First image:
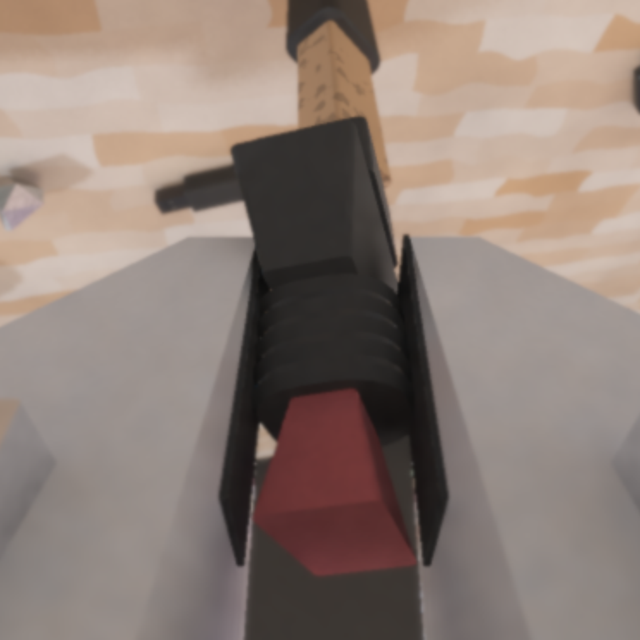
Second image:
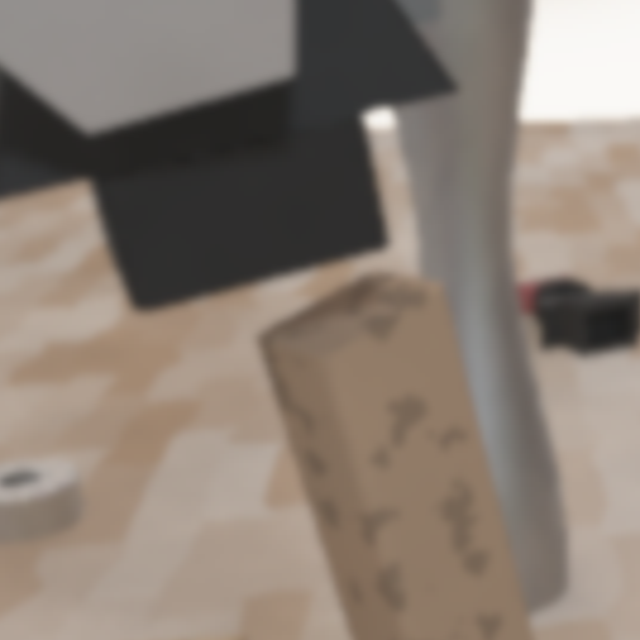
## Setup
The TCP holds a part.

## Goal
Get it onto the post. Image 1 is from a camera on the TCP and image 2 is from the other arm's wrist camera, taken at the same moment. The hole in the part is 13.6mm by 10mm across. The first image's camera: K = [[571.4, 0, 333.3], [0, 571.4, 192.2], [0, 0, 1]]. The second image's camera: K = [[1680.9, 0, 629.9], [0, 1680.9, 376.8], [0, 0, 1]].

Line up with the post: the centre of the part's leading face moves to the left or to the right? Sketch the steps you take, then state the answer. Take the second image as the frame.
Leading end at [247, 251], post at [350, 311]
Gap along the axis ≈ 7.6 mm
Pushed straight on, it lands at [276, 345]
Its miss has a component of 80.7 px to the left
Scale that way ≈ 13.59 px/mm
Offset = 80.7 / 13.59 = 5.9 mm
=> right

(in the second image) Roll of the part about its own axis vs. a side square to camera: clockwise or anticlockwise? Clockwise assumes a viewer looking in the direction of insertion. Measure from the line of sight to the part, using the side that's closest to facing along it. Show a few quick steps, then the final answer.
Across its leading end, its midline runs from [120, 283] to [368, 219]
Square to the camera, that would run from [119, 278] to [371, 224]
So it's rolled about 7° anticlockwise
=> anticlockwise

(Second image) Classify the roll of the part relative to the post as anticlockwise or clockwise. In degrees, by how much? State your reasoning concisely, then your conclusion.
Across its leading end, its midline runs from [120, 283] to [368, 219]
Matched to the post, that would run from [142, 299] to [342, 207]
So it's rolled about 26° clockwise
=> clockwise, 26°

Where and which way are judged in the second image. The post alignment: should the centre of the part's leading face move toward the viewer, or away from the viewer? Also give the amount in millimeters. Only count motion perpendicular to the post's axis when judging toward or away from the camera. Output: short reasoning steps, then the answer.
The second image: leading end at [247, 251], post at [350, 311]
The first image: leading end at [325, 178], post at [345, 174]
Let g be the gap along the axis, d the offset away from the second image's camera, and s the offset to the right in the second image
s ≈ -5.9 mm
In the second image it looks 6.1 mm out along the axis: 0.93 g + 0.38 d + 0.01 s = 6.1
In the first image it looks -2.7 mm across the axis (right is positive): 1.0 d + 0.03 s = -2.7
Solving: g = 7.7 mm, d = -2.5 mm
=> away, 2.5 mm

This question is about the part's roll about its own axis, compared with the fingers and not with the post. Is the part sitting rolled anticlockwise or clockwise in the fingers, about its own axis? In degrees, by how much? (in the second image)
anticlockwise, 14°
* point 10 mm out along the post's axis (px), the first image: [349, 220]
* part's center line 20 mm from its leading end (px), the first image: [331, 306]
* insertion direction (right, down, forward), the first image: [-0.05, -0.66, 0.75]
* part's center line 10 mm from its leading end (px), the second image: [215, 117]
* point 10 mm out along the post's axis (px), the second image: [315, 188]
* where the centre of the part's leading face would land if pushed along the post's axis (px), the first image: [323, 143]
